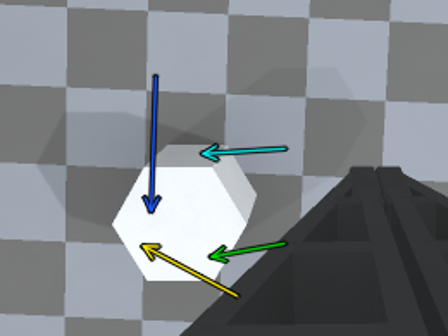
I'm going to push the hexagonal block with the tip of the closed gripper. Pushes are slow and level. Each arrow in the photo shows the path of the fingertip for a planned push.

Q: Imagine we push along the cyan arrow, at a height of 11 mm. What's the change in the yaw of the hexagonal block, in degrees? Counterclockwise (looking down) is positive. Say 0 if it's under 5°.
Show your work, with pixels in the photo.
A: The push goes from (285, 148) to (202, 153).
In the photo, it goes mostly left.
The center of mass is at (189, 208). Projected to the push's height, it's at (193, 202).
The push's line passes above the center of mass.
Pushing left, above the center of mass, turns it counterclockwise.
Answer: 34
